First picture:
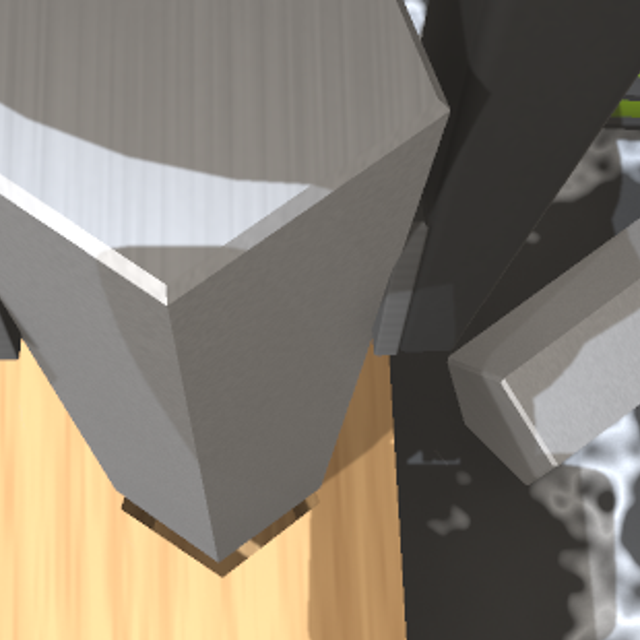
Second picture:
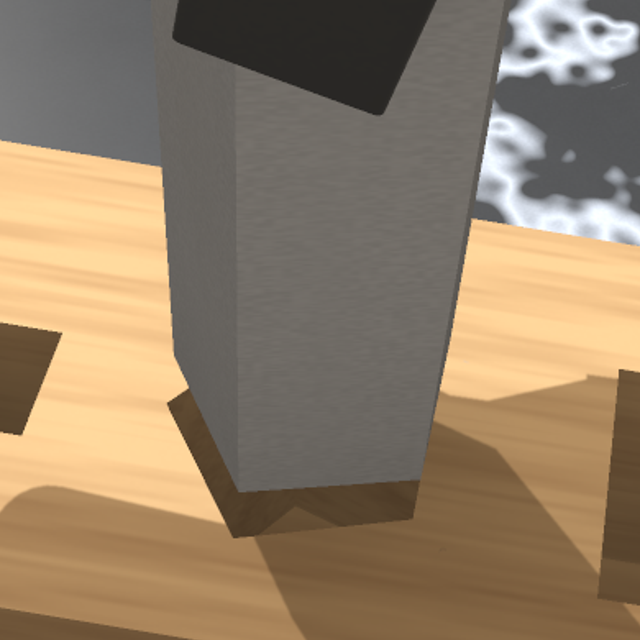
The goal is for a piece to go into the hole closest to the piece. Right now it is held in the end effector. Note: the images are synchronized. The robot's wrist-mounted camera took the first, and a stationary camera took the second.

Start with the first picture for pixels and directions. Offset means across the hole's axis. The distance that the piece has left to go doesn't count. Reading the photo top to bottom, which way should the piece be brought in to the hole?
Toward the bottom
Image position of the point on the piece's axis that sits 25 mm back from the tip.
[213, 418]
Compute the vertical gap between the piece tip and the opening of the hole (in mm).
9.4
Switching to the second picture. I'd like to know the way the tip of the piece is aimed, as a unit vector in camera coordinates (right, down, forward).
[-0.12, 0.60, 0.79]
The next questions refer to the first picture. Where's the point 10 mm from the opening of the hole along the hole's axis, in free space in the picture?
[218, 462]
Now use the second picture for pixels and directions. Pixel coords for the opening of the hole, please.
[310, 427]
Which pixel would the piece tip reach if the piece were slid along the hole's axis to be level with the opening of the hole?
[317, 428]
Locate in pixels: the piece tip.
[318, 388]
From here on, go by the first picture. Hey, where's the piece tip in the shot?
[218, 457]
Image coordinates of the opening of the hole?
[219, 474]
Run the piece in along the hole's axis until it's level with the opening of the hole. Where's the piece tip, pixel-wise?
[219, 468]
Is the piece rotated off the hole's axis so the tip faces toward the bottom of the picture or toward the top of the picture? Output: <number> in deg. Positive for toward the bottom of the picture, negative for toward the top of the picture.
2
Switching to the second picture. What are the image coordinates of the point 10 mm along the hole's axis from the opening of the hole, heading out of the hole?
[310, 383]
